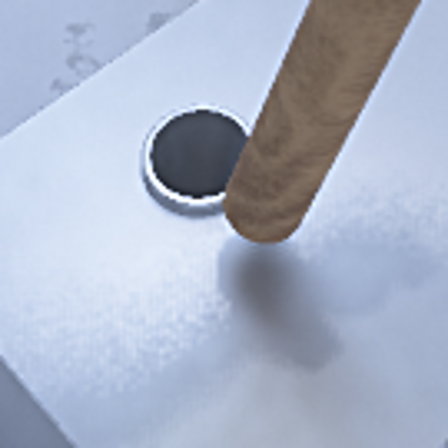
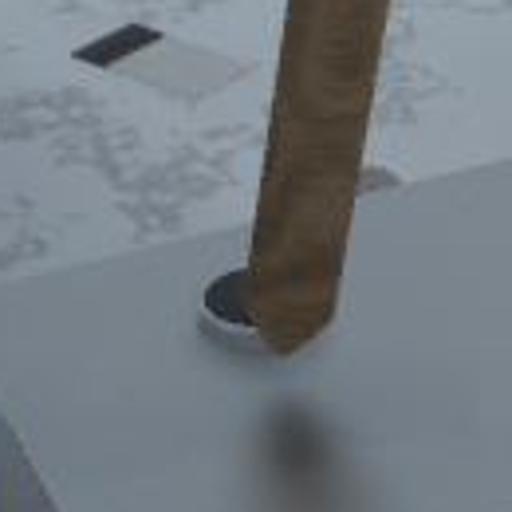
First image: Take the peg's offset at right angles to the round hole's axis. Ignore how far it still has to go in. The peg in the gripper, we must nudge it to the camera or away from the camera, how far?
Away from the camera, 12 mm.
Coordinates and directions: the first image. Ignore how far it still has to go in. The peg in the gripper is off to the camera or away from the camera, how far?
To the camera, 12 mm.
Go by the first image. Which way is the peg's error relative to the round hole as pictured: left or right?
Right
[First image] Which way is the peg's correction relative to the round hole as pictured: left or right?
Left
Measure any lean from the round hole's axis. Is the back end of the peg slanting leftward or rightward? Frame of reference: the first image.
It slants rightward.
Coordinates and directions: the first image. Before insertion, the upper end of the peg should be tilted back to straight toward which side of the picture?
Left
